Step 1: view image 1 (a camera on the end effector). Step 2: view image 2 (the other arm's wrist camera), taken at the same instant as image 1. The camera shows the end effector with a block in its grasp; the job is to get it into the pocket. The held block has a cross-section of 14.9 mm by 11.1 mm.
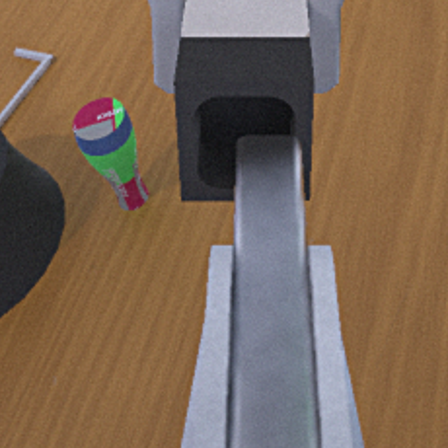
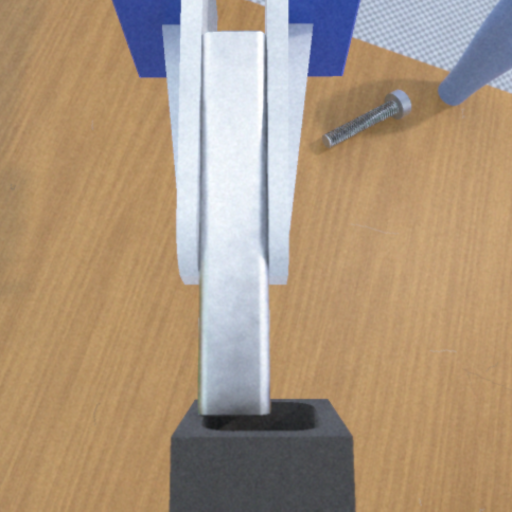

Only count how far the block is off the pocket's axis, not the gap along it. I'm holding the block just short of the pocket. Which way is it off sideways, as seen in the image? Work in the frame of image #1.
Right.
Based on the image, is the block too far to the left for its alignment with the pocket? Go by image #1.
No
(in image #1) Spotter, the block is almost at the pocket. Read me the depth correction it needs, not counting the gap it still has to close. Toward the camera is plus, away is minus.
+5.0 mm
